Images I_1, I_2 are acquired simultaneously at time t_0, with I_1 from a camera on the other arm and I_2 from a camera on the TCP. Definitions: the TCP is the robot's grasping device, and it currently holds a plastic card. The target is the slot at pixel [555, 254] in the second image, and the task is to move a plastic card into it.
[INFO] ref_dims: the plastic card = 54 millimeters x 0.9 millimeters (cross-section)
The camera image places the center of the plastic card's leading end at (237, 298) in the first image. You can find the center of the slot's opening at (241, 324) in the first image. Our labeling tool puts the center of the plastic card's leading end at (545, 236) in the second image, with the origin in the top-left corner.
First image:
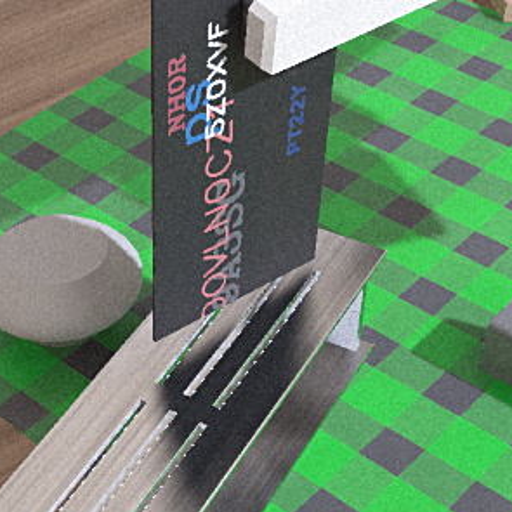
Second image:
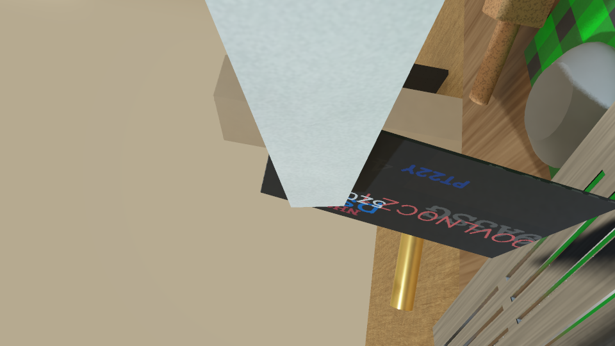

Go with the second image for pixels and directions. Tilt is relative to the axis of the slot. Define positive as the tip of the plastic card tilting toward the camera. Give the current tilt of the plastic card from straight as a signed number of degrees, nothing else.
-4
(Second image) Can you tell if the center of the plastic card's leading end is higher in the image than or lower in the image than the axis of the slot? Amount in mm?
Higher, 5.0 mm
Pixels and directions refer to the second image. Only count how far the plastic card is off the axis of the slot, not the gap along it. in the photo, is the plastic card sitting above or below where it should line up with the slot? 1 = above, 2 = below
1
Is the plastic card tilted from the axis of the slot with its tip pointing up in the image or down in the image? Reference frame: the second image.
Down
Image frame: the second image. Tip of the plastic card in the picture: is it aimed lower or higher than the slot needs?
lower
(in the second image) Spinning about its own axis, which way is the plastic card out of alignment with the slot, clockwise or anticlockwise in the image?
It's out clockwise.
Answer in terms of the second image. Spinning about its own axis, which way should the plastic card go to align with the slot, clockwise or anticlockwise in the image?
It should go anticlockwise.
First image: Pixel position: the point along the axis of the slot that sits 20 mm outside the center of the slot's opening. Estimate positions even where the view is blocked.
(243, 262)
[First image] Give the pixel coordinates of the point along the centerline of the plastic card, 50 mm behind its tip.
(246, 111)
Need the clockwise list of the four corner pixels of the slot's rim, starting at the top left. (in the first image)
(286, 261), (292, 263), (191, 394), (185, 391)
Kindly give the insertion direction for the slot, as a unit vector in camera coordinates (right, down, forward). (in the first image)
[0.05, 0.64, 0.77]
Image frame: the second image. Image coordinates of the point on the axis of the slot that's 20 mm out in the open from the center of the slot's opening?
(490, 243)
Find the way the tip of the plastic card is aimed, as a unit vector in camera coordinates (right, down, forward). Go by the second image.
[0.96, 0.28, 0.07]
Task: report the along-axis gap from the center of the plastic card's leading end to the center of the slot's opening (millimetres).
4.2 mm
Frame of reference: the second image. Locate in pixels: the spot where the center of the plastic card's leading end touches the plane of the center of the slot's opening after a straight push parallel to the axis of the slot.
(559, 238)
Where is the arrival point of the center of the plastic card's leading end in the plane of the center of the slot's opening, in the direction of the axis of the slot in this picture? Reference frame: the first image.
(236, 311)
